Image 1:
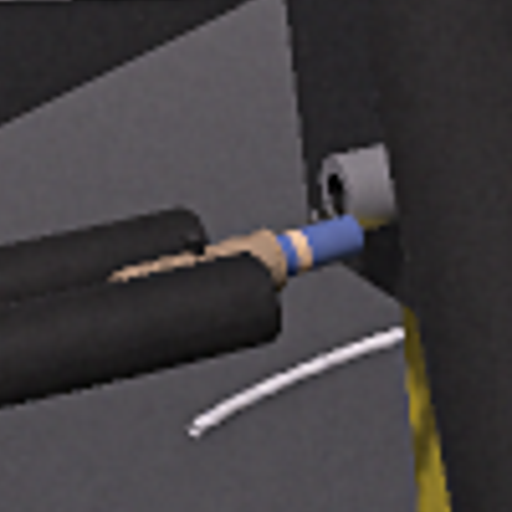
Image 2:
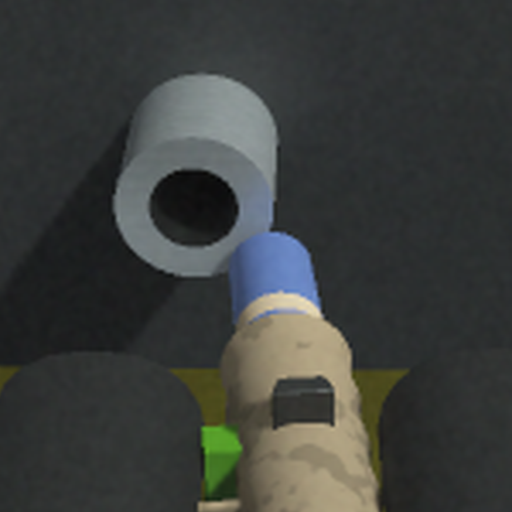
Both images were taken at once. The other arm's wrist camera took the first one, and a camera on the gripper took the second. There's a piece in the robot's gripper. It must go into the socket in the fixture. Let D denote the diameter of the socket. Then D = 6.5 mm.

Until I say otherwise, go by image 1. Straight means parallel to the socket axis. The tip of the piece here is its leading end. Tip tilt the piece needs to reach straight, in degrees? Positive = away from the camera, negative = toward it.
-6°
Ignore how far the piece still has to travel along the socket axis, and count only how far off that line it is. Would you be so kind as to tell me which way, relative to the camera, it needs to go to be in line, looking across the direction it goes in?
Away from the camera
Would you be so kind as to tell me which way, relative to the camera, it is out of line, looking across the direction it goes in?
Toward the camera
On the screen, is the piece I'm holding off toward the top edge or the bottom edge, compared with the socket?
bottom
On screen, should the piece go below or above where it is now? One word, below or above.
above
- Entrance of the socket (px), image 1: [337, 195]
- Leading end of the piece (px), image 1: [353, 235]
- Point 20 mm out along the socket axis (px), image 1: [206, 225]
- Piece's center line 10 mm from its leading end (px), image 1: [291, 254]
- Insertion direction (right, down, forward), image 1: [0.95, -0.15, 0.28]
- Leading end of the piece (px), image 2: [269, 266]
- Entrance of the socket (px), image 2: [193, 208]
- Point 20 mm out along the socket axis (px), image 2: [171, 362]
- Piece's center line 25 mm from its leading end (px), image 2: [304, 477]
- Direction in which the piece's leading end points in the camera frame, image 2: [-0.10, -0.52, 0.85]
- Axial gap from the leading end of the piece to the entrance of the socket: 0.4 mm
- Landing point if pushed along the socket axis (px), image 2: [269, 263]
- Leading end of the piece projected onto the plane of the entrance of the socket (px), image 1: [355, 234]
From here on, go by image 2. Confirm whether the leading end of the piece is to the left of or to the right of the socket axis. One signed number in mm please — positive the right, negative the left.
5.9
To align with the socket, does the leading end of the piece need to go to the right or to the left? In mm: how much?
Left, 5.9 mm
